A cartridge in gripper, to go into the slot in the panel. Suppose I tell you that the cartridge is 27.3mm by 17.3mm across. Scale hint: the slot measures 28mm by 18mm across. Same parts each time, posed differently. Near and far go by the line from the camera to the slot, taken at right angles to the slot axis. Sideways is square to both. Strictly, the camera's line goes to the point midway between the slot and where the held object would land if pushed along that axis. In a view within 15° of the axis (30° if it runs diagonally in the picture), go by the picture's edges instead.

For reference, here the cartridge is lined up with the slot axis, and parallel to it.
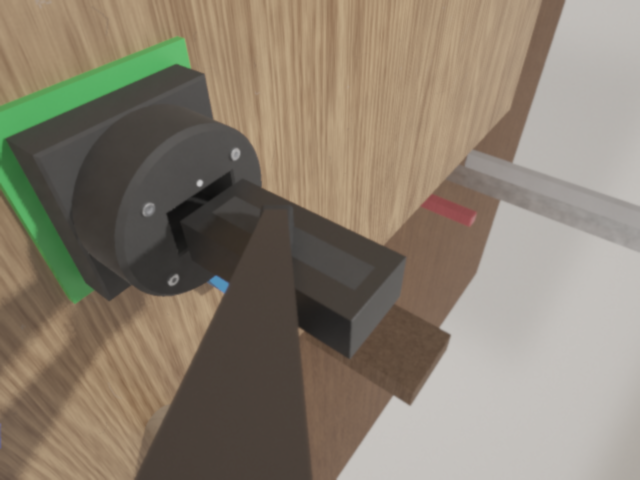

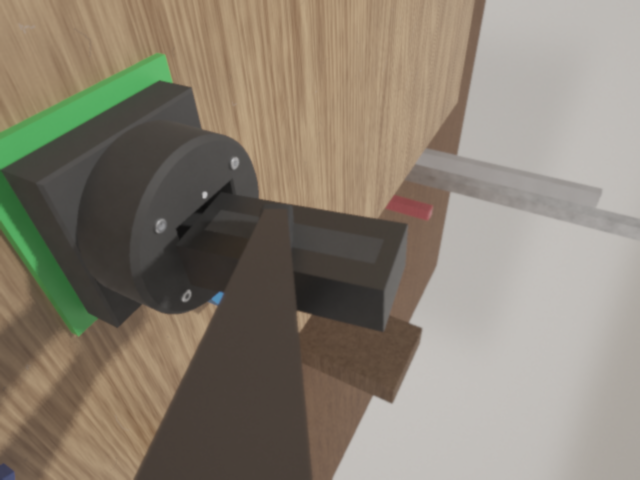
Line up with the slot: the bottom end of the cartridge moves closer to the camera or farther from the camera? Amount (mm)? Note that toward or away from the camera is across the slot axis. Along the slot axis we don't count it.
farther, 4 mm
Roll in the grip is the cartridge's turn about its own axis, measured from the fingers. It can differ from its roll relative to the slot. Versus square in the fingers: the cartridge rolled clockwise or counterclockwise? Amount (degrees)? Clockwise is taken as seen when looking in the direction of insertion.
clockwise, 1°
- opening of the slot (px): (211, 224)

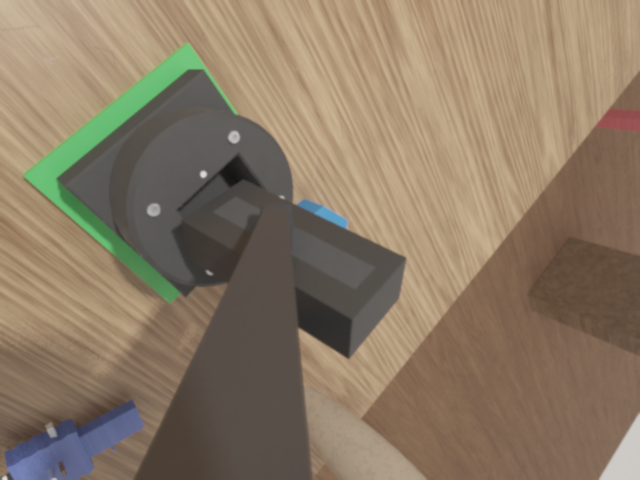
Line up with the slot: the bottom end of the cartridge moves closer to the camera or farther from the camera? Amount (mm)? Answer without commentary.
farther, 3 mm
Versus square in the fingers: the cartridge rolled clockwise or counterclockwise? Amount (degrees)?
clockwise, 2°
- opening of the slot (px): (224, 200)

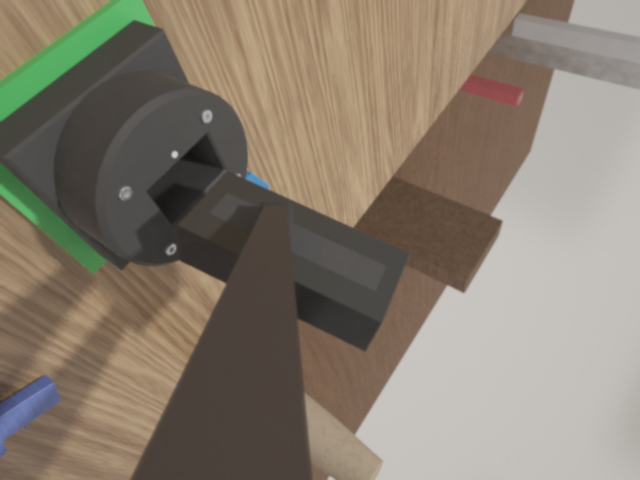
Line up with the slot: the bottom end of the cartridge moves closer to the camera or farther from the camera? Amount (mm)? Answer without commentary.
farther, 3 mm
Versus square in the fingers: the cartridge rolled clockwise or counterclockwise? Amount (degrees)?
counterclockwise, 2°
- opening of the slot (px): (189, 180)

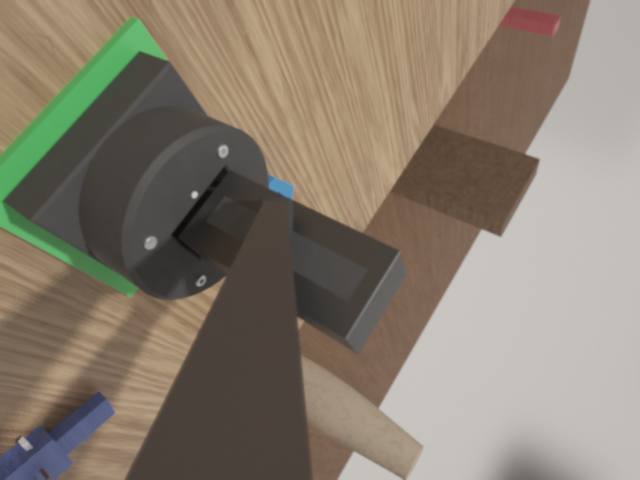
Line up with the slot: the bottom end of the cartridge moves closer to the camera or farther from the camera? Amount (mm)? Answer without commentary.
0 mm
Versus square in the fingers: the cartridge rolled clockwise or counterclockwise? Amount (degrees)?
counterclockwise, 24°
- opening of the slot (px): (212, 214)

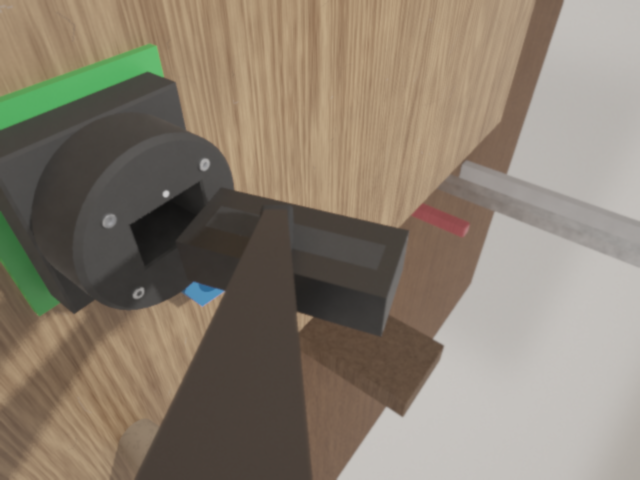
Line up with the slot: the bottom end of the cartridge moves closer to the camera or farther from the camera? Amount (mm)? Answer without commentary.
closer, 2 mm
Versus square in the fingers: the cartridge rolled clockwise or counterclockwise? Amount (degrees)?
0°
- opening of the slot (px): (174, 224)

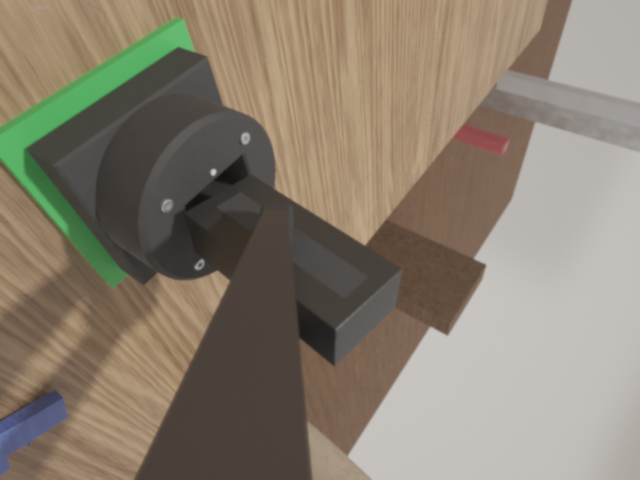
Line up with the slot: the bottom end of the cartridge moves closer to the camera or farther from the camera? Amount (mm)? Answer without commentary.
farther, 3 mm
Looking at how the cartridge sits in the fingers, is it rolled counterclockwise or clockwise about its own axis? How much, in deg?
0°
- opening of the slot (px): (223, 198)

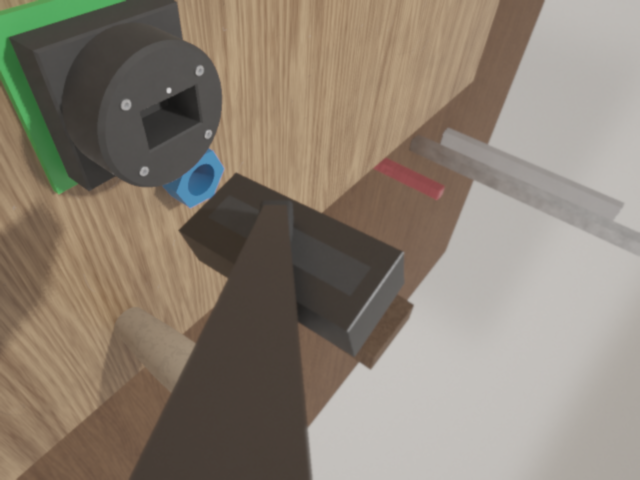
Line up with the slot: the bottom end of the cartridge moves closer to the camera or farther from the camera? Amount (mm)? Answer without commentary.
farther, 18 mm
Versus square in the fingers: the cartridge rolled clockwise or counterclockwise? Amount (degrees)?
counterclockwise, 14°
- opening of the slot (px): (173, 118)
